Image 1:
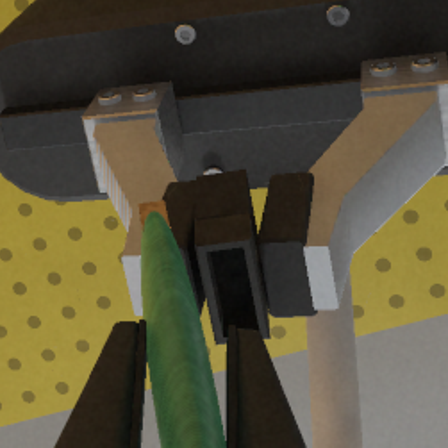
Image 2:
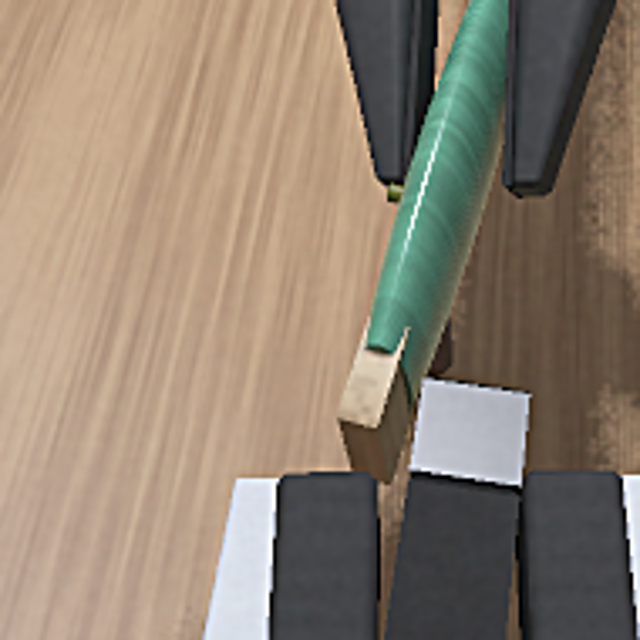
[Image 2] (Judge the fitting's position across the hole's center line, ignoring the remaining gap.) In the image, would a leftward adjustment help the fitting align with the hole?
No
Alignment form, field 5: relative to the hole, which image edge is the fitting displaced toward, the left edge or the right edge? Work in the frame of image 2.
Left edge
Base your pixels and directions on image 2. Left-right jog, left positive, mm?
-9.1 mm
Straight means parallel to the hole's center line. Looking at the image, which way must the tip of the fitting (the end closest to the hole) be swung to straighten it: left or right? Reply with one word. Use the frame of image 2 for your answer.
right
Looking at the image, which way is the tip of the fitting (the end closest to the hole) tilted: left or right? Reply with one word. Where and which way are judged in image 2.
left
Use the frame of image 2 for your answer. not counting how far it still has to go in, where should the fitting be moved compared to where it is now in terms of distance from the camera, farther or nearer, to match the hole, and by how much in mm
nearer, 11.4 mm
